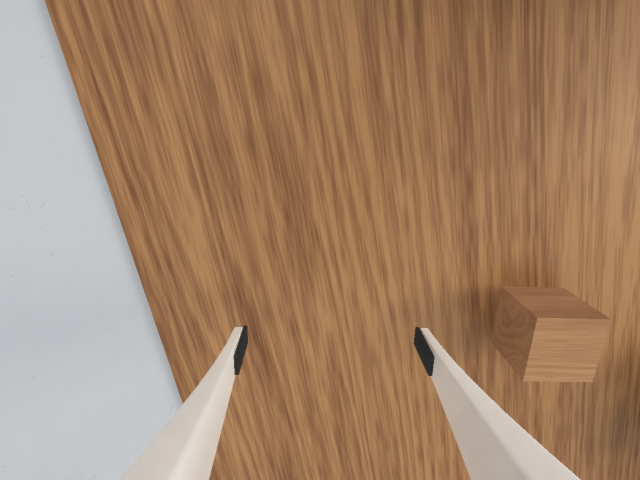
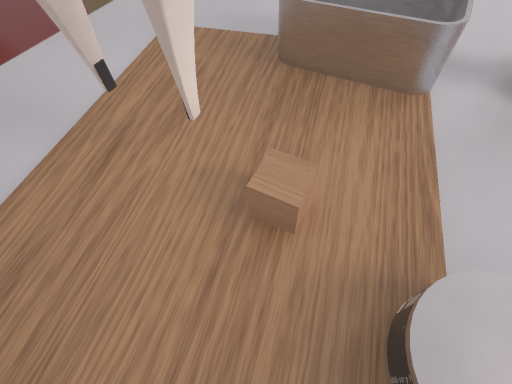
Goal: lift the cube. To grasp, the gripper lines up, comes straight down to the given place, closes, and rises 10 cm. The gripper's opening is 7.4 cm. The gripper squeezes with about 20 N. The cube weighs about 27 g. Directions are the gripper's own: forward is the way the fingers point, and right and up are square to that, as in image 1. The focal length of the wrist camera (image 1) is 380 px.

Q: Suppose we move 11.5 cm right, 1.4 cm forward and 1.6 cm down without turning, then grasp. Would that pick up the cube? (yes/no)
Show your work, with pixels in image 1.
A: Open fingertips: [486, 347] and [631, 348]
Their height above the table: 3.1 cm
Way in: clear.
The fingers overlap it by 0.4 cm from their tips.
Width at the pads: 3.5 cm
Once gripped, the pads press on it head-on.
Weight: about 27 g
Center of mass: [544, 331], 0.1 cm horizontally from the middle of where it's gripped
The pads can hold that.
Answer: yes

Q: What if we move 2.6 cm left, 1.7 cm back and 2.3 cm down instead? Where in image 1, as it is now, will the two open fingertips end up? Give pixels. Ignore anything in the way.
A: [180, 403] and [357, 403]

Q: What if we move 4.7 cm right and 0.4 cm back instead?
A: [354, 340] and [522, 341]

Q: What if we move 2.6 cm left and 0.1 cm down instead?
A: [189, 336] and [356, 337]

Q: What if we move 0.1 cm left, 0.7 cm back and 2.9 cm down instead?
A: [246, 400] and [411, 400]

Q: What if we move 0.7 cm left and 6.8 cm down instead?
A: [238, 454] and [387, 454]

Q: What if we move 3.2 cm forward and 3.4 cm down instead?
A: [259, 358] and [393, 358]
